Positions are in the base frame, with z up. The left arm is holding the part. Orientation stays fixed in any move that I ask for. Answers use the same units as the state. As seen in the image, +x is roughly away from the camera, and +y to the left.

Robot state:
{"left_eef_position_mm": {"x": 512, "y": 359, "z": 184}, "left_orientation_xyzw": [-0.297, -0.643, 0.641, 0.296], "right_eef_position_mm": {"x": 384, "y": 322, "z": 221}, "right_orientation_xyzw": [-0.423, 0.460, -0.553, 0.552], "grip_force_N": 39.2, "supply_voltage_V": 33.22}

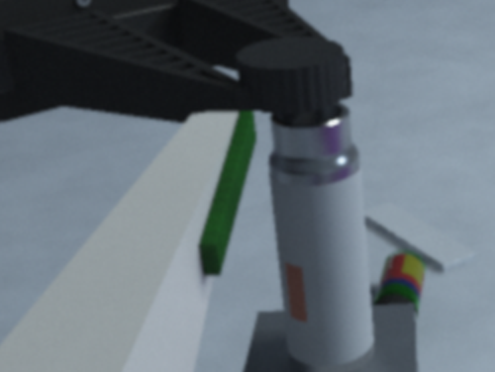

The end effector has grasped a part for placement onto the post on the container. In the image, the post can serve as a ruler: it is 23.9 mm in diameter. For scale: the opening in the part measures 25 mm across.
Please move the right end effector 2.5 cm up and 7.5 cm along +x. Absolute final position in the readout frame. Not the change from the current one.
{"x": 459, "y": 322, "z": 246}
